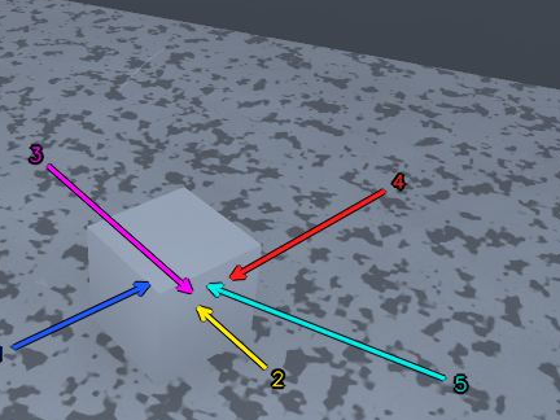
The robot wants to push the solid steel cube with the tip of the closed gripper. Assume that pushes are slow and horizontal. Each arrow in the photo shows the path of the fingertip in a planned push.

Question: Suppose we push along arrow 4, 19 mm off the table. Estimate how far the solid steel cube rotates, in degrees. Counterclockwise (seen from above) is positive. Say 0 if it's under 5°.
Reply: -34
